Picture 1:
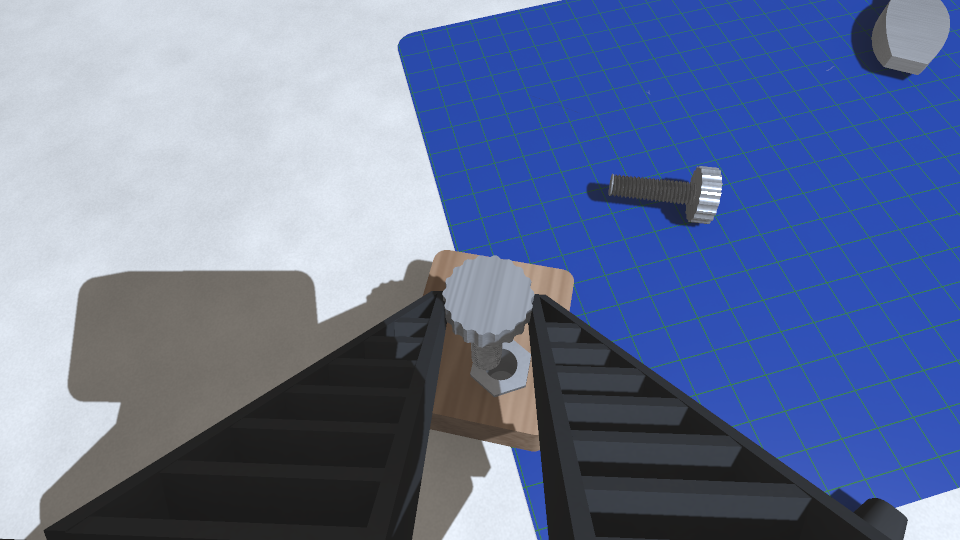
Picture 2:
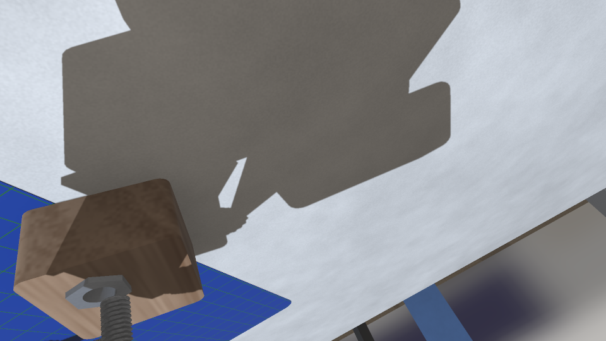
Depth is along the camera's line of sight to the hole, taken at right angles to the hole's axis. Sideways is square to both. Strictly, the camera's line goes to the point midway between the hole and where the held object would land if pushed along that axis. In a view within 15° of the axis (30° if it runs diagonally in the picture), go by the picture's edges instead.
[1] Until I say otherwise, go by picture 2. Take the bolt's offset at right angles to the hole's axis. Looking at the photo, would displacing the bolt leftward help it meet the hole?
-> Yes
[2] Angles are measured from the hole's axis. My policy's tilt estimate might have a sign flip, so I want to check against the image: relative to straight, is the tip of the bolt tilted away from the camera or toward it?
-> The tip is tilted toward the camera.
